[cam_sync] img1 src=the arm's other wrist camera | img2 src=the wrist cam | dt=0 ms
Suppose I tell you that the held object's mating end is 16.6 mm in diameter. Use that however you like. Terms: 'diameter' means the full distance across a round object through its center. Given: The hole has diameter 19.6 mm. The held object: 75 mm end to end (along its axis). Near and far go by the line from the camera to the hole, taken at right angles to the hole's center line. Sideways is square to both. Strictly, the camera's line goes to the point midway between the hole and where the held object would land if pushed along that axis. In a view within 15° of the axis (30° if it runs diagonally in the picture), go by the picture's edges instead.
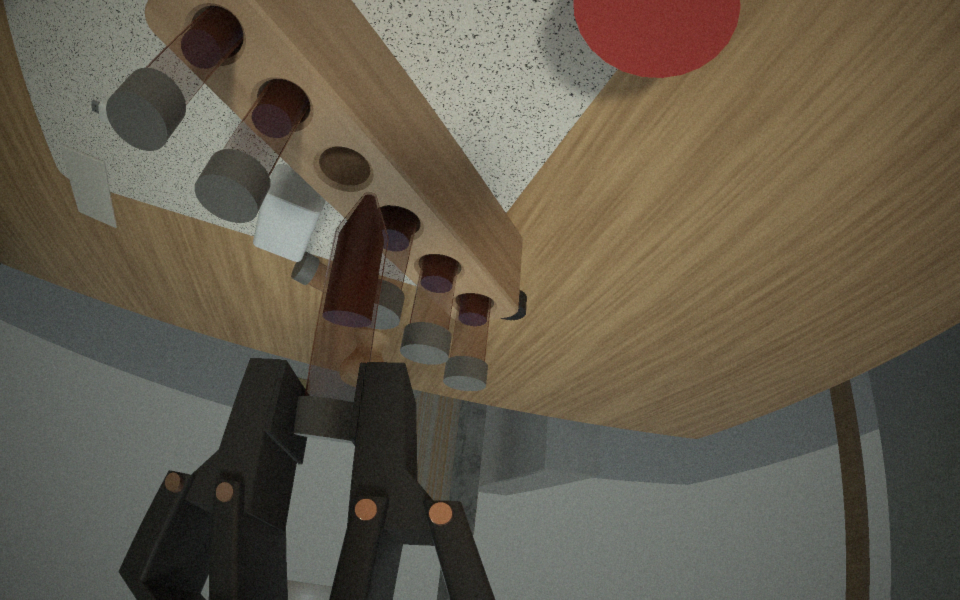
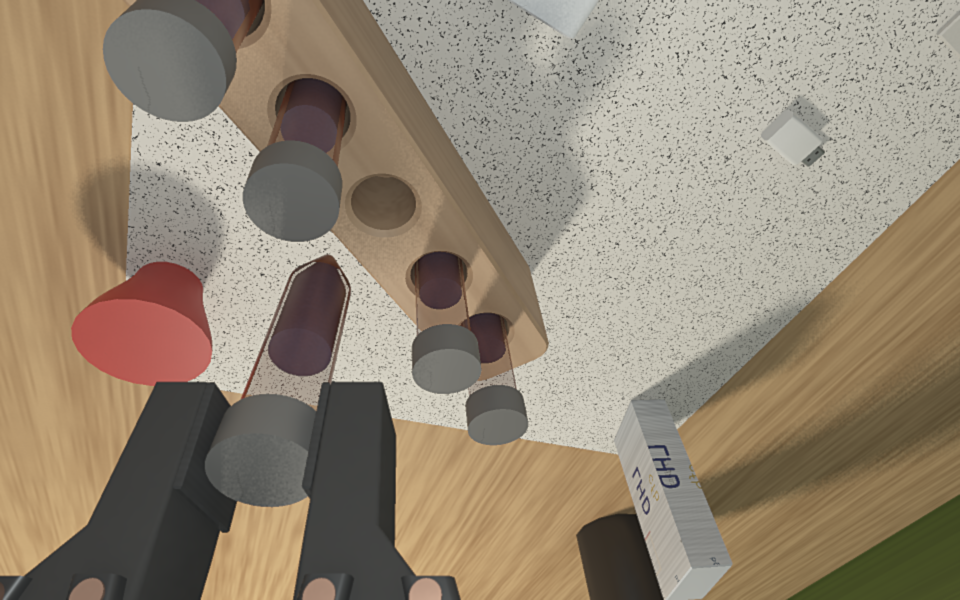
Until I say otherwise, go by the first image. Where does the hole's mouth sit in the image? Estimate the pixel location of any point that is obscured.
[343, 170]
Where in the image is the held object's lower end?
[370, 195]
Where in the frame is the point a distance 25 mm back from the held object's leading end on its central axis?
[356, 265]
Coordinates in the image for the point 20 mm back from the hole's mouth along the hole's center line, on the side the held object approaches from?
[326, 211]
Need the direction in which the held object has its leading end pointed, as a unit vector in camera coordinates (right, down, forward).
[0.06, -0.93, 0.37]
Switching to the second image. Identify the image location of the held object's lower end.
[328, 260]
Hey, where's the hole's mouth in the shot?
[383, 206]
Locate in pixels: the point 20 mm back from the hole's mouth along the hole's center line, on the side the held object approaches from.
[382, 247]
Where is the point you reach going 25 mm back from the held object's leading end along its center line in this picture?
[312, 310]
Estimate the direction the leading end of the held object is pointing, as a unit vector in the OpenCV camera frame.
[-0.06, -0.56, 0.83]
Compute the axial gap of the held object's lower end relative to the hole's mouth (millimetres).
17.2
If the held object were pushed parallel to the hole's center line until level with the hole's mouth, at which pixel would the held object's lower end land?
[333, 225]
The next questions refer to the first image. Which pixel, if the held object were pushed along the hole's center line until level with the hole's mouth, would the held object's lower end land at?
[383, 159]
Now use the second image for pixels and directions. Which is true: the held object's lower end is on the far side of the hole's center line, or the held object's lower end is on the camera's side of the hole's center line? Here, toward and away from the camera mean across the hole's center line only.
Far side
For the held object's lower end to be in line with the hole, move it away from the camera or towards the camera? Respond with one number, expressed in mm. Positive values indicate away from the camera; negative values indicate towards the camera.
-8.8
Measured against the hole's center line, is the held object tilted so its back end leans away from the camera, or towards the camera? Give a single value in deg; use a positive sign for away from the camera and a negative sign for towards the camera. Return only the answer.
-8
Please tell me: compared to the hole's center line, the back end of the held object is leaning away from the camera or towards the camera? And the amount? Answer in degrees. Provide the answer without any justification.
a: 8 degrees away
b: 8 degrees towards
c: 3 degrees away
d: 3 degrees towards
b
